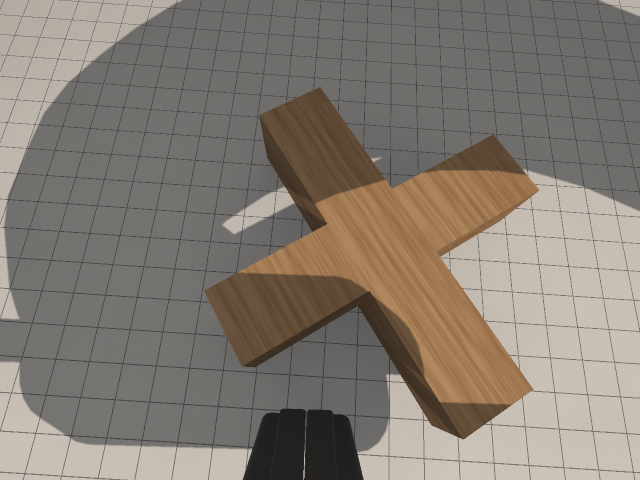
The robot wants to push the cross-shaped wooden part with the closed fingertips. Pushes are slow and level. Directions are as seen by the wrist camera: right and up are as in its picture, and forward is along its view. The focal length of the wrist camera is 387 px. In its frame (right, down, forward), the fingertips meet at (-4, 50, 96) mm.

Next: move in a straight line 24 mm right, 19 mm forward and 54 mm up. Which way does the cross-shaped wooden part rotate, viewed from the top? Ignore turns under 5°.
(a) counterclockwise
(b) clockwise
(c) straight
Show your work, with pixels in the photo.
The push goes from (305, 441) to (387, 227).
In the photo, it goes mostly up.
The center of mass is at (374, 250).
The push's line passes through the center of mass.
Pushing up, through the center of mass, slides it with almost no turn.
Answer: c
